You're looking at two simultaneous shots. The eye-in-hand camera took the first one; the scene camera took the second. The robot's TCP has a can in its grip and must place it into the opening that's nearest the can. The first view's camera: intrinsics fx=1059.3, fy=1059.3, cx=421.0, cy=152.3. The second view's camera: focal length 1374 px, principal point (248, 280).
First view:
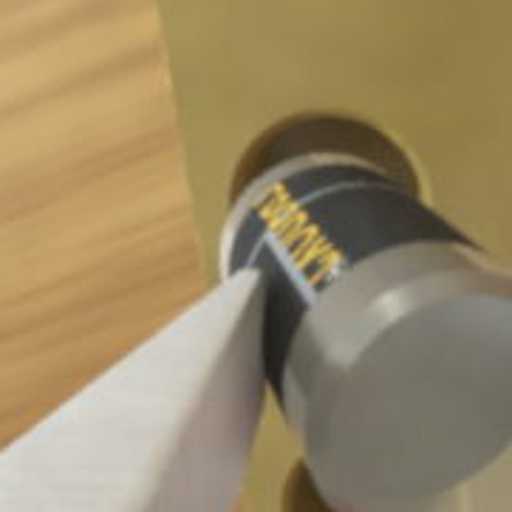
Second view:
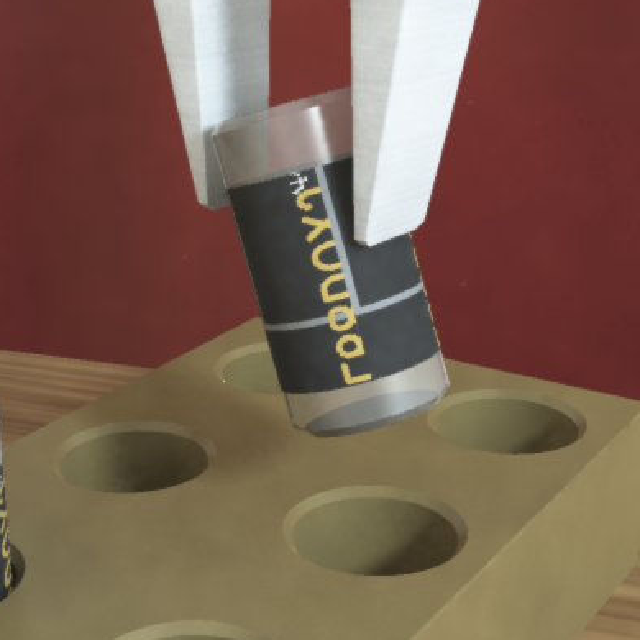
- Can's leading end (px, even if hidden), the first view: (318, 248)
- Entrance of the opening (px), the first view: (330, 208)
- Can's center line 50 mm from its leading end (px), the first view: (421, 376)
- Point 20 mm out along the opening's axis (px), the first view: (320, 243)
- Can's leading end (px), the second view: (372, 412)
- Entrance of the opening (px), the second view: (374, 528)
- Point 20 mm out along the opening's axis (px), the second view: (375, 436)
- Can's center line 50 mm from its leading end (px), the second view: (304, 161)
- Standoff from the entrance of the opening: 25.3 mm
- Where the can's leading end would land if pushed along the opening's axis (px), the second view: (370, 529)
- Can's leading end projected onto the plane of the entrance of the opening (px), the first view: (331, 202)
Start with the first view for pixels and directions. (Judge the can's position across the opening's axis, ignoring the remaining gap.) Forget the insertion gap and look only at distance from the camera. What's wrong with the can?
Too close to the camera.
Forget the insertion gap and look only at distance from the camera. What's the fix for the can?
Move it away from the camera.
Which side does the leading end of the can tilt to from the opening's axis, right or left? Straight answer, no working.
Left
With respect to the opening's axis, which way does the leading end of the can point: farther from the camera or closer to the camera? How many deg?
Farther, 6 degrees
